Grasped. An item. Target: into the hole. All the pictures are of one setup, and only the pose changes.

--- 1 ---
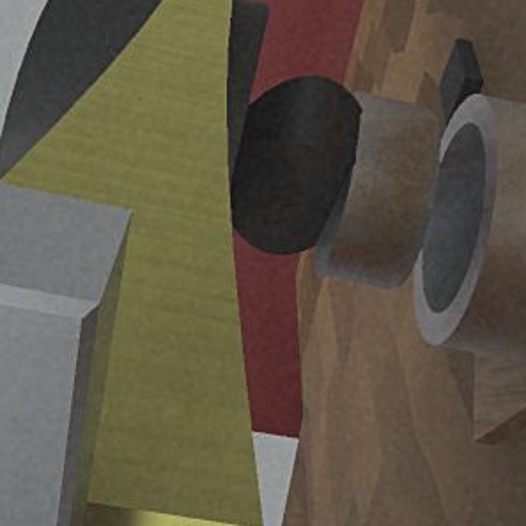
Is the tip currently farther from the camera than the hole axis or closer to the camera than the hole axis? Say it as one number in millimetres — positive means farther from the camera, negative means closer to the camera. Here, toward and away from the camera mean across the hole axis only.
2
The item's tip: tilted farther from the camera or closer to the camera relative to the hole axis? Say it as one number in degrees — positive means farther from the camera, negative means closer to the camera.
-1
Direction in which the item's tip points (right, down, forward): [0.96, 0.23, 0.14]

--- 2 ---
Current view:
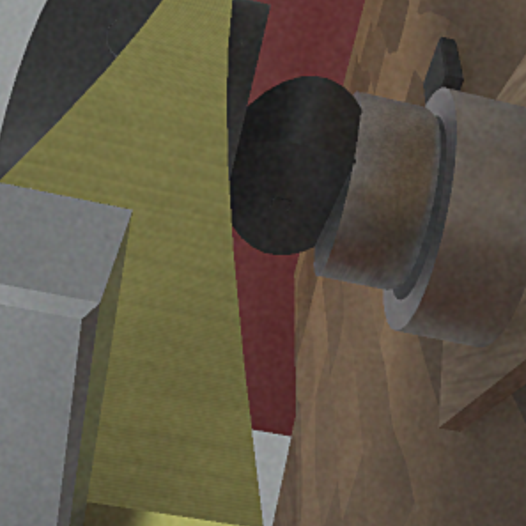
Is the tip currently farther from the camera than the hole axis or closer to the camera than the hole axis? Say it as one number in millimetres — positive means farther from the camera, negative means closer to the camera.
-3
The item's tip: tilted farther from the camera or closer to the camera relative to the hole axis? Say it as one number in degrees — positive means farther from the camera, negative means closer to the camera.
0
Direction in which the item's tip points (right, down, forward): [0.96, 0.23, 0.13]

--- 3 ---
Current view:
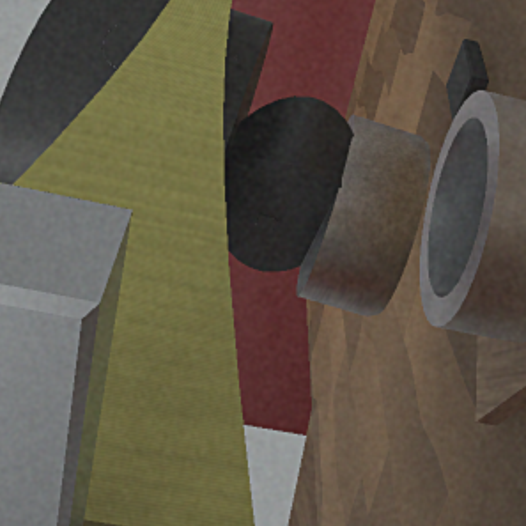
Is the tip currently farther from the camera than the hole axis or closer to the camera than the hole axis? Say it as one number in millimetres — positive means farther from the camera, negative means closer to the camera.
-6
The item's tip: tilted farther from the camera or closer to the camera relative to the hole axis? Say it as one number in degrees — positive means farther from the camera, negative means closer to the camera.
-2
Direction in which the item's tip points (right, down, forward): [0.95, 0.31, 0.09]

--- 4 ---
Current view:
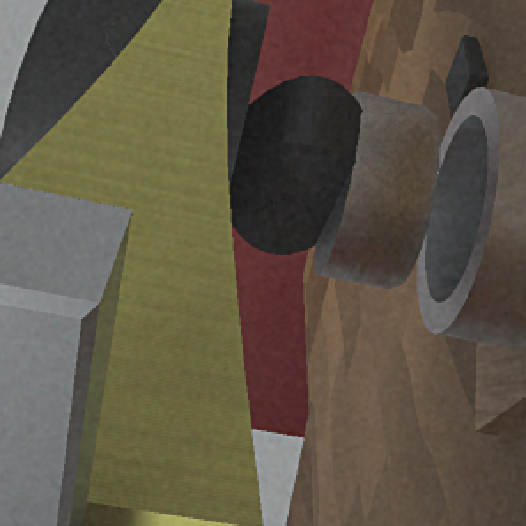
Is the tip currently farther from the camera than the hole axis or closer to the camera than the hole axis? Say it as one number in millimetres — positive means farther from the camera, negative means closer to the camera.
0
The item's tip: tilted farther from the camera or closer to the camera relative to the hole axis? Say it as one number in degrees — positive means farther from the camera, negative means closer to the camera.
0
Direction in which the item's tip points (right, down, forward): [0.96, 0.23, 0.14]

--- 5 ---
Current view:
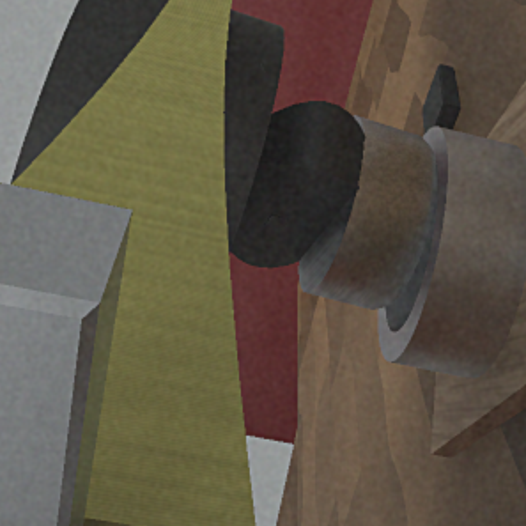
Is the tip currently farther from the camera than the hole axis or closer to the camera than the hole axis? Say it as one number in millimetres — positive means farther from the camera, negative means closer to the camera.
-3
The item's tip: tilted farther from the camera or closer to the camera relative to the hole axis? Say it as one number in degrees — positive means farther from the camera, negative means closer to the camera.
7
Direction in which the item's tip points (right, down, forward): [0.93, 0.30, 0.23]

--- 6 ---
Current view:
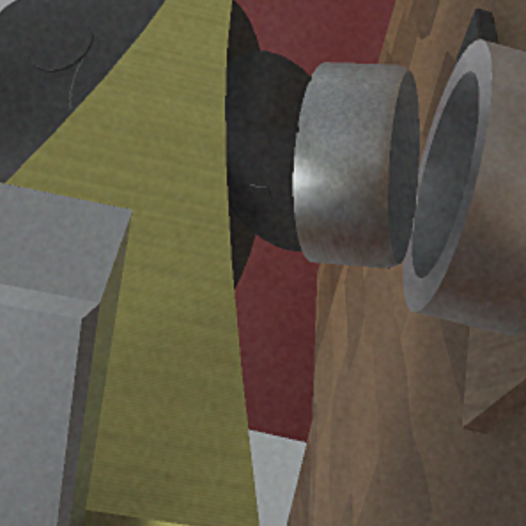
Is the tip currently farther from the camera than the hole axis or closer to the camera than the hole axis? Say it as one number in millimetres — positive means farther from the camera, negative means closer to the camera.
2
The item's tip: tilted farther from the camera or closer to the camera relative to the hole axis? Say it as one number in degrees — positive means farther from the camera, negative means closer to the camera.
-18
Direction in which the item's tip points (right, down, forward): [0.98, 0.04, -0.21]

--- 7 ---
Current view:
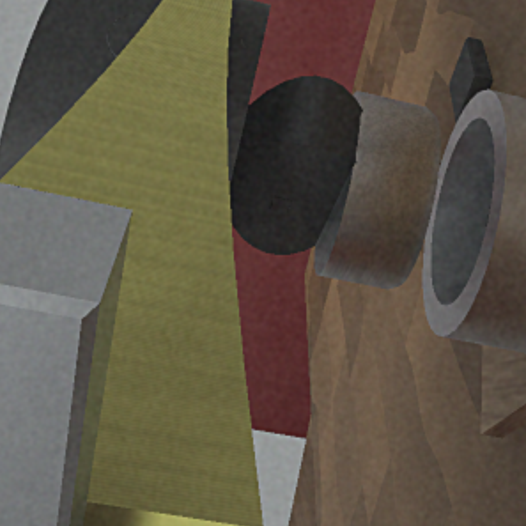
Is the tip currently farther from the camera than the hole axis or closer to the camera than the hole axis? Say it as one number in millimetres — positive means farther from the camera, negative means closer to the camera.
0
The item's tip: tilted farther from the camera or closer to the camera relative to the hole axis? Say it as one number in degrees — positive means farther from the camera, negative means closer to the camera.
0
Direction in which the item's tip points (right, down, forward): [0.96, 0.23, 0.14]
